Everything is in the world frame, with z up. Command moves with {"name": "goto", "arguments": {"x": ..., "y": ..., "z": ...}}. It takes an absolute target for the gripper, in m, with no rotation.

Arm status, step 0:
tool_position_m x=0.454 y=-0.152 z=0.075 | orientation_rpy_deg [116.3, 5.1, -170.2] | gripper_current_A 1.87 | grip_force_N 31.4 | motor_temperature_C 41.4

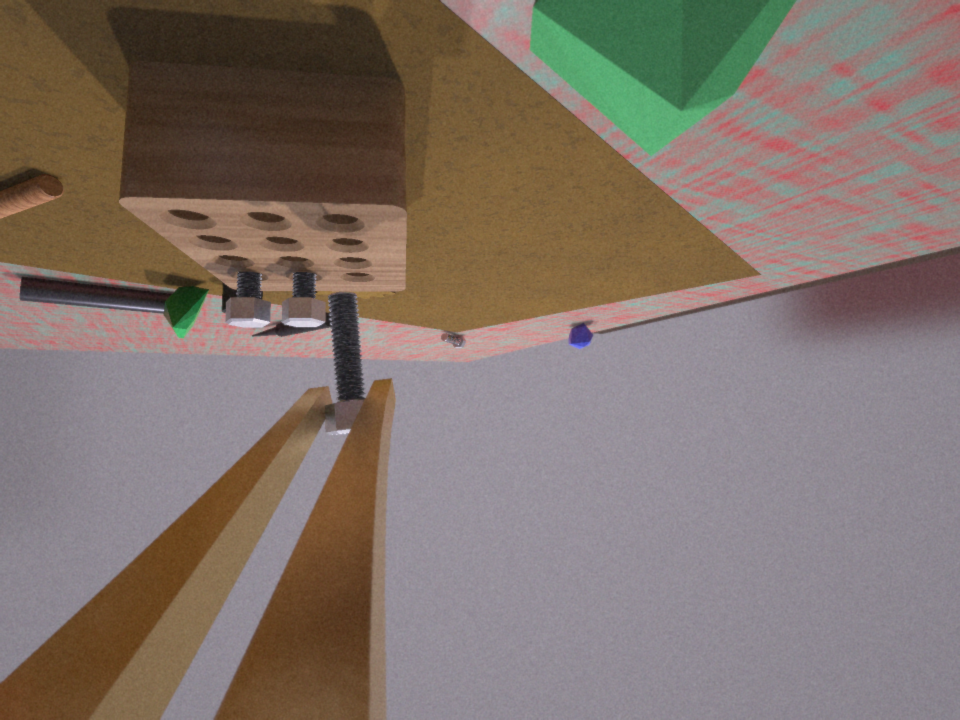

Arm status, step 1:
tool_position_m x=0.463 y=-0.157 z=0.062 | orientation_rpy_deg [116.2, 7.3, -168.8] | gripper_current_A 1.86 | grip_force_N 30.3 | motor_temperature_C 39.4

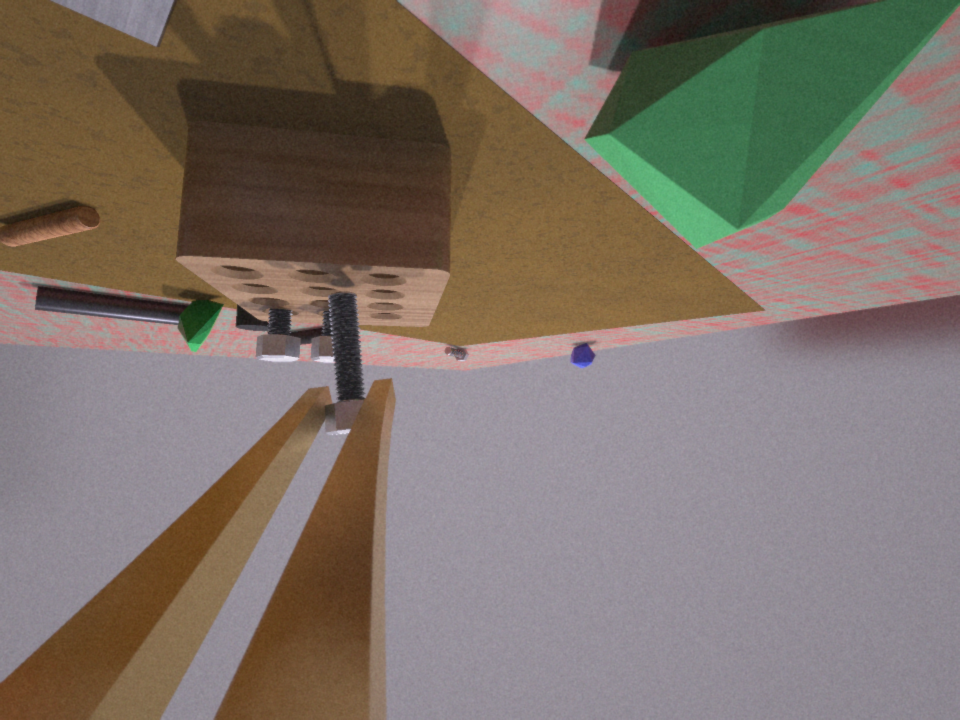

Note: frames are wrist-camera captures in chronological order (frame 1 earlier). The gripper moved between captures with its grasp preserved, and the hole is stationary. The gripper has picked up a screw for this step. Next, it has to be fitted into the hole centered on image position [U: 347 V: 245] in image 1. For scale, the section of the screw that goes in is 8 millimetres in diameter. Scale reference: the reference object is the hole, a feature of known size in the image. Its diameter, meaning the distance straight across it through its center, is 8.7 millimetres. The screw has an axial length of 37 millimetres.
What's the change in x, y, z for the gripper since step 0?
x=0.009 y=-0.005 z=-0.013
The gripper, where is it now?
x=0.463 y=-0.157 z=0.062
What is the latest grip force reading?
30.3 N
